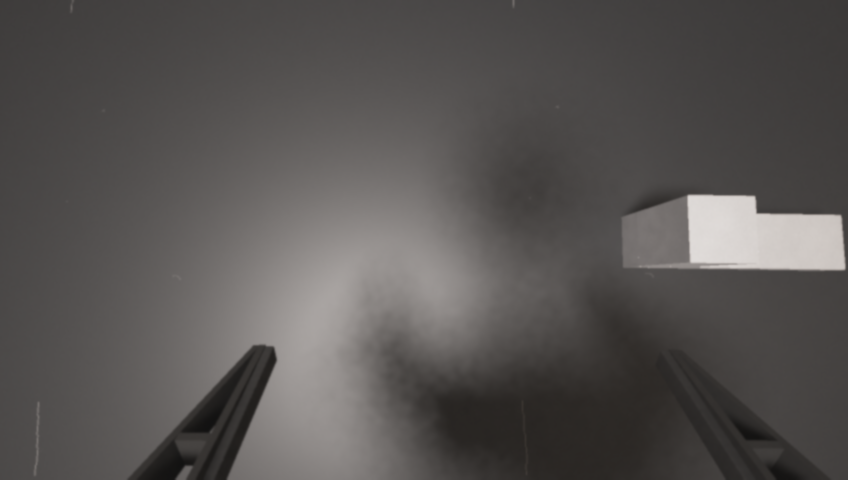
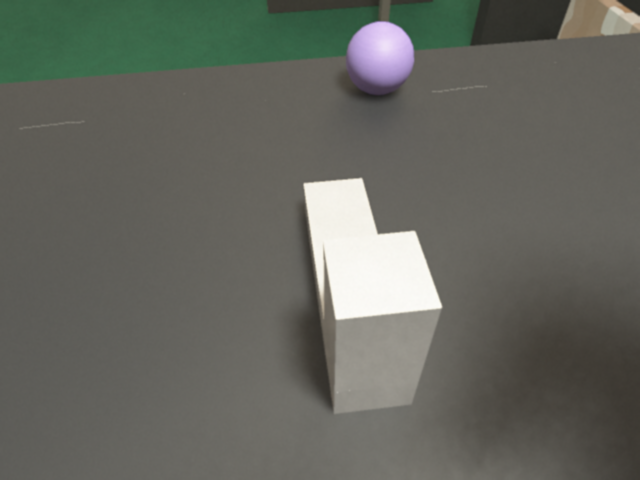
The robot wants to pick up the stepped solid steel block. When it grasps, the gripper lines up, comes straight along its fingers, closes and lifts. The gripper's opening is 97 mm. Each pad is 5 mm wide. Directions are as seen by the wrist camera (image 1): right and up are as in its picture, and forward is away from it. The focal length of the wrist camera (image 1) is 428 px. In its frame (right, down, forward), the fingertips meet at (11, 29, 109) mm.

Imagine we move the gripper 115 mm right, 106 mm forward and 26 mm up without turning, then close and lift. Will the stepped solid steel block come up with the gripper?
Yes.

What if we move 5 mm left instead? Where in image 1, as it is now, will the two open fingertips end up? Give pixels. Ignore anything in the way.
(258, 352) and (639, 356)

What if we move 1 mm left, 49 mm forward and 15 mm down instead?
(319, 357) and (581, 360)

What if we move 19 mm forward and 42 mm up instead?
(298, 195) and (622, 198)

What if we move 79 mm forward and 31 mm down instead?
(338, 374) and (559, 377)
